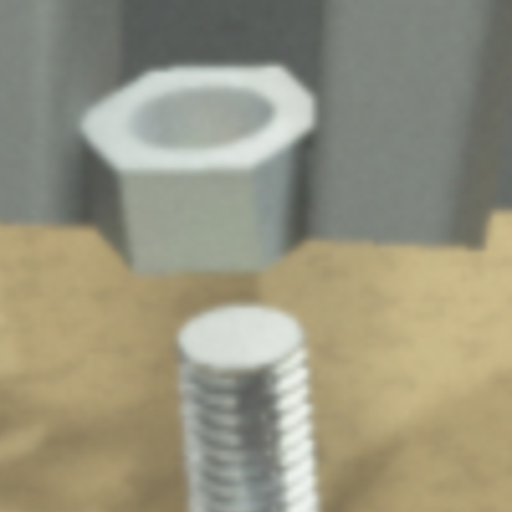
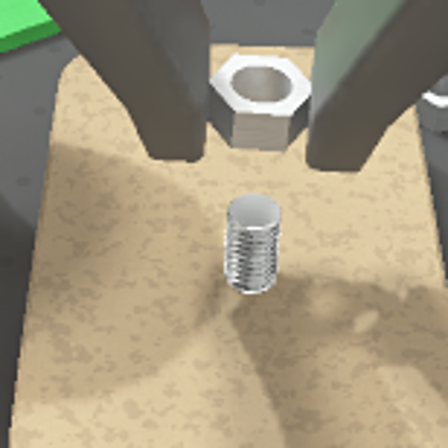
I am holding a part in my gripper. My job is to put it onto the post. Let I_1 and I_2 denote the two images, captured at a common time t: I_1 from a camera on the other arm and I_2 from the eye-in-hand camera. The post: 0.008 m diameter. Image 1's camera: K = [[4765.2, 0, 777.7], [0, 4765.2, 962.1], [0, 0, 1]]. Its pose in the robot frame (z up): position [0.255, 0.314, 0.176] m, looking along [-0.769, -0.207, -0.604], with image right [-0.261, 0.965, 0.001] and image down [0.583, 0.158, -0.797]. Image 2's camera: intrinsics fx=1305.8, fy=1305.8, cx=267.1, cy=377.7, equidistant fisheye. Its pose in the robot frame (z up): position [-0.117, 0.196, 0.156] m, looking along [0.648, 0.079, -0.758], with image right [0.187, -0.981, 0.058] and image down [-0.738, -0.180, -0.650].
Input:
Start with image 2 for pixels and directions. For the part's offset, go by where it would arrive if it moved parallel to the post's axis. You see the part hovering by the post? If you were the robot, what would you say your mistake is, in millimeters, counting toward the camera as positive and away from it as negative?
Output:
-6.3 mm
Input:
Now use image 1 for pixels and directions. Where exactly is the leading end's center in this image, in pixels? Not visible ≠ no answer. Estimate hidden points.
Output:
(215, 225)
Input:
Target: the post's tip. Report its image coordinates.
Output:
(240, 336)
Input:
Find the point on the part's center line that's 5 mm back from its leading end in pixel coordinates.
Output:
(205, 146)
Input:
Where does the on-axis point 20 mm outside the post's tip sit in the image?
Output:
(216, 33)
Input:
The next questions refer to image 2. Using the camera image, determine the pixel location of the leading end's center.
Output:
(256, 122)
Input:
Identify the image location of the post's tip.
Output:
(254, 210)
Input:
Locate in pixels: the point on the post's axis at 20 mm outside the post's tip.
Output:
(262, 98)
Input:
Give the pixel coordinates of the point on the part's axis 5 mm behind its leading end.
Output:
(260, 94)
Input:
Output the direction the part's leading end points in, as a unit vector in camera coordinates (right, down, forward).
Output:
[-0.11, 0.63, 0.77]
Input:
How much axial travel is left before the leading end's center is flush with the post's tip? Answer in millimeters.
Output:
11.0 mm
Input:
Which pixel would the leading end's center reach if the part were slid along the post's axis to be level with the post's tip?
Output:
(252, 181)
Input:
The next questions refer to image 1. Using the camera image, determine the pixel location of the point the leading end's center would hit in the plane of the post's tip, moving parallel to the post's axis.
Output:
(228, 390)
